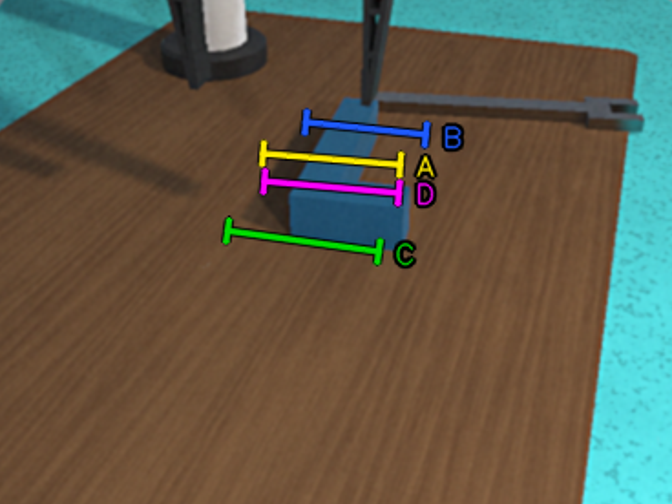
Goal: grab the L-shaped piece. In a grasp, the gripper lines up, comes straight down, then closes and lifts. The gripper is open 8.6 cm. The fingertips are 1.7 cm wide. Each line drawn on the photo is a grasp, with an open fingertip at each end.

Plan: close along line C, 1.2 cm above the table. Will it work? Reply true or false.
false
